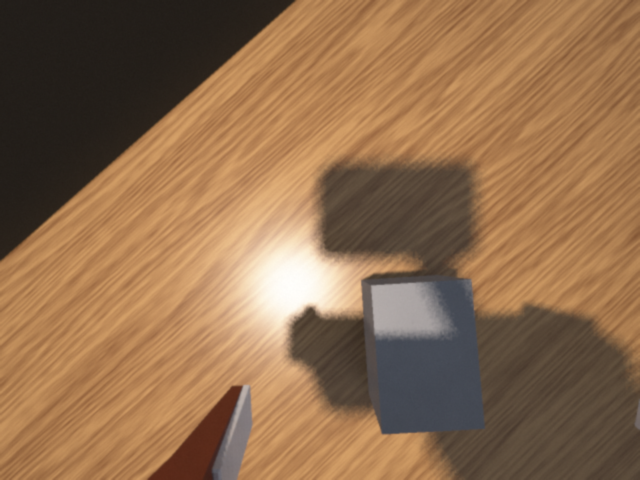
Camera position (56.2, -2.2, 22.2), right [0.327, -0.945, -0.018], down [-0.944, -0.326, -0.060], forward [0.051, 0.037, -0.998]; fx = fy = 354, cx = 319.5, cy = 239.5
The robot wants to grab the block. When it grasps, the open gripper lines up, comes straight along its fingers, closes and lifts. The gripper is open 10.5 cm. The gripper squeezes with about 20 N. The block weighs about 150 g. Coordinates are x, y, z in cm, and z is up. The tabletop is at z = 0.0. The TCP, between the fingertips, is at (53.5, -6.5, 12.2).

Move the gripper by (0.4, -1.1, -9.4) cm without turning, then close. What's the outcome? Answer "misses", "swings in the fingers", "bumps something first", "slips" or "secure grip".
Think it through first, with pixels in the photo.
Open fingertips: (308, 334) and (504, 333)
Their height above the table: 2.7 cm
Way in: clear.
The fingers overlap it by 2.6 cm from their tips.
Width at the pads: 4.7 cm
Once gripped, the pads press on it head-on.
Weight: about 150 g
Center of mass: (413, 343)
The pads can hold that.
Answer: secure grip

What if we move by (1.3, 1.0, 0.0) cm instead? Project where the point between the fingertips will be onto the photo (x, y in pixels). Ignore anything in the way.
(420, 347)

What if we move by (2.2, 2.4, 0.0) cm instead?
(385, 301)
